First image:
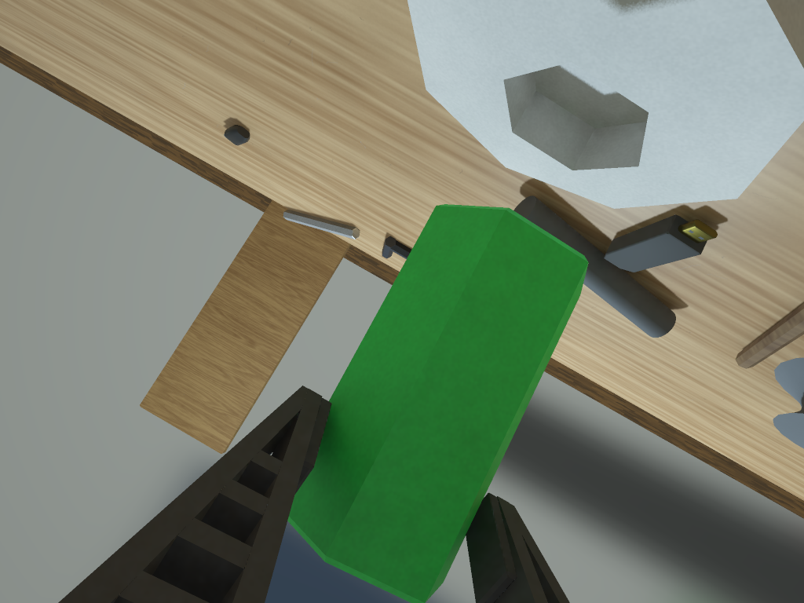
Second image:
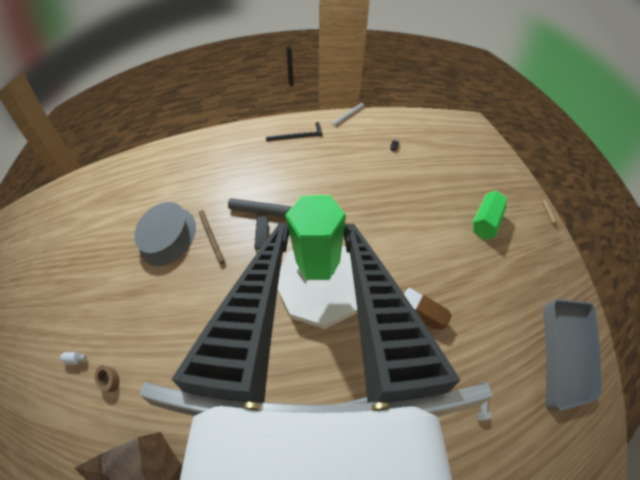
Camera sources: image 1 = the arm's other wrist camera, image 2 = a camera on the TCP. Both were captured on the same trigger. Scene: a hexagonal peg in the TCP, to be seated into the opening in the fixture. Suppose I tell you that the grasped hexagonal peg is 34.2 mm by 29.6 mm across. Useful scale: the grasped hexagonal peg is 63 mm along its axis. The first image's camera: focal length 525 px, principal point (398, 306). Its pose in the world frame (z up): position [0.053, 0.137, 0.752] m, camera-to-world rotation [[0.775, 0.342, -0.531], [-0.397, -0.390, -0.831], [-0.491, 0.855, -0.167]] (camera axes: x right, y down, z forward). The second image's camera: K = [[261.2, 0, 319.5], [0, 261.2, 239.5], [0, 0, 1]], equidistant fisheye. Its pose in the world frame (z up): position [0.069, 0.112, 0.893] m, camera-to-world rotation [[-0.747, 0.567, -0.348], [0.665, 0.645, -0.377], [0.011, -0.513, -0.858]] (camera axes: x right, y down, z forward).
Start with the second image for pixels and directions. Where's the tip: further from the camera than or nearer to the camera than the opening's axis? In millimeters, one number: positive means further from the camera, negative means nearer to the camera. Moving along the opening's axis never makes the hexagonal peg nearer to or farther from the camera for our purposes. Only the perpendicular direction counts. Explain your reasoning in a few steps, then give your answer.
The second image: tip at (318, 263), opening at (316, 270)
The first image: tip at (512, 246), opening at (571, 123)
Let g be the gap along the axis, d the offset away from the second image's camera, and s the offset to the right in the second image
s ≈ 1.4 mm
In the second image it looks 5.8 mm out along the axis: 0.41 g + 0.91 d - 0.01 s = 5.8
In the first image it looks 24.2 mm out along the axis: 0.83 g + 0.54 d - 0.16 s = 24.2
Solving: g = 35.7 mm, d = -9.7 mm
So: -9.7
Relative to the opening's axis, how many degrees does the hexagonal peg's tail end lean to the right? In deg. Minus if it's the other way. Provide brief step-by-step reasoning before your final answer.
Tip at (318, 263)
50 mm back along its center line: (316, 226)
If it were straight, that would be at (318, 226)
The difference has a component of 2.1 px to the left
At about 1.68 px/mm, that's 2.1 / 1.68 = 1.2 mm
Its tail end leans asin(1.2 / 50) = 1° that way, so its tip points to the right
So: -1
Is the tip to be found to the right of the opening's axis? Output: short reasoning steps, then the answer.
Tip at (318, 263), opening at (316, 270)
Gap along the axis ≈ 36.0 mm
Pushed straight in, it lands at (317, 280)
Its miss has a component of 1.5 px to the right
Scale that way ≈ 1.12 px/mm
Offset = 1.5 / 1.12 = 1.3 mm
So: yes
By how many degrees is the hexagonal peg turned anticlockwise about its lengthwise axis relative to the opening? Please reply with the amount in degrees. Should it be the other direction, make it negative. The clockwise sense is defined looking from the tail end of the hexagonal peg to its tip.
-5
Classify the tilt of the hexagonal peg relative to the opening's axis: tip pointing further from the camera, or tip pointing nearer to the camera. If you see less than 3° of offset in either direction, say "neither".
neither
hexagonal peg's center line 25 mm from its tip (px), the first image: (454, 359)
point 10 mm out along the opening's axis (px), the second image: (316, 265)
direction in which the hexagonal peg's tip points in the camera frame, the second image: [0.01, 0.51, 0.86]
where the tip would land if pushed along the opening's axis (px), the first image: (592, 100)
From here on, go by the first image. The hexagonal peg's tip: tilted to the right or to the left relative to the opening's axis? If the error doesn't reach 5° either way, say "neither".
neither
